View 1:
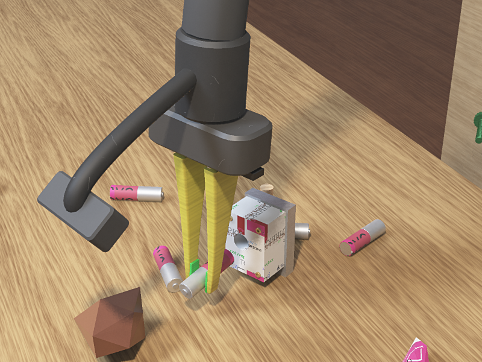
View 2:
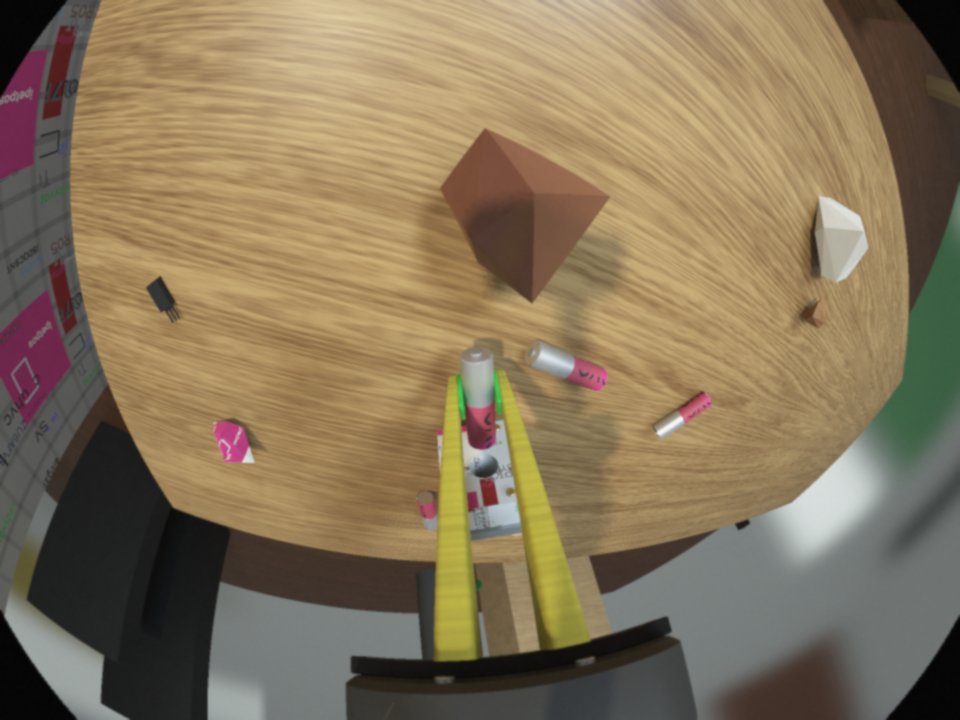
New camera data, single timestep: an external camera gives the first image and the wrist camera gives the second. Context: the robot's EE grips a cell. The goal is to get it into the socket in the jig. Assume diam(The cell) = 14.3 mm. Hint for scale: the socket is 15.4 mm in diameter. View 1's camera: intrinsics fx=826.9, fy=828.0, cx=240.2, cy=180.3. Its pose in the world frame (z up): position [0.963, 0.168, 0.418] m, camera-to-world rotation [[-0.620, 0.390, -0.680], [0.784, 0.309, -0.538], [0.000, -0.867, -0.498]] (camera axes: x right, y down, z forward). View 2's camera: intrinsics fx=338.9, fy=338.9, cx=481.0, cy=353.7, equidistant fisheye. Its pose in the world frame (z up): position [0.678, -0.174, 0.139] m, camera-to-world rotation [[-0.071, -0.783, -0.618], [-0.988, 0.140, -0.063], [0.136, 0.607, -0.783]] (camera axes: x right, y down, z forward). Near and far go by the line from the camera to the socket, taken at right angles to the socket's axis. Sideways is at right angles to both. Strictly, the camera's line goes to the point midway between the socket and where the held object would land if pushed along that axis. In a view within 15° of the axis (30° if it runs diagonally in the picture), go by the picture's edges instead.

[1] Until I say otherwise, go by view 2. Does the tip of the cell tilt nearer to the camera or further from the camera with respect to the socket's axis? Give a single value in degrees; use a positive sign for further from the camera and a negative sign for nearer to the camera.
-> -8
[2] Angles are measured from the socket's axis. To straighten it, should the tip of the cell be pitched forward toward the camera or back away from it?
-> The tip should be pitched back away from the camera.
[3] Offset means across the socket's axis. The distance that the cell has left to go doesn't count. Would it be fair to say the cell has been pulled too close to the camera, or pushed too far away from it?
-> pushed
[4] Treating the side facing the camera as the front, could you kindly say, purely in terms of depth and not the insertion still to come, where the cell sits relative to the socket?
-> Behind it
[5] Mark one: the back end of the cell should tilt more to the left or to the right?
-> left
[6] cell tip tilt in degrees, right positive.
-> -2
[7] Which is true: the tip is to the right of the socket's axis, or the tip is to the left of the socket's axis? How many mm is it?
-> 0.7 mm right
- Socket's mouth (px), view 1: (241, 242)
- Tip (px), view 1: (227, 255)
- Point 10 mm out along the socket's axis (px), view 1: (233, 247)
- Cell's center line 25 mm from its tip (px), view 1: (207, 273)
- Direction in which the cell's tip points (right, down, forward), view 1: [0.64, -0.50, 0.58]
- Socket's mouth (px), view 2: (483, 465)
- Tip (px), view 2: (482, 440)
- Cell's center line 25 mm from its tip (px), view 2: (479, 401)
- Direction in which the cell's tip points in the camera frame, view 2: [0.05, 0.86, 0.50]
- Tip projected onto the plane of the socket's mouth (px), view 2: (484, 457)
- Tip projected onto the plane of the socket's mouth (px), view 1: (240, 246)
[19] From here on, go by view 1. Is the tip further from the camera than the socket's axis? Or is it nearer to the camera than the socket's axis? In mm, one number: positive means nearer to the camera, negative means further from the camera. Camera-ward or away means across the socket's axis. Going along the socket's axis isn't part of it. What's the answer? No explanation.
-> -4.3
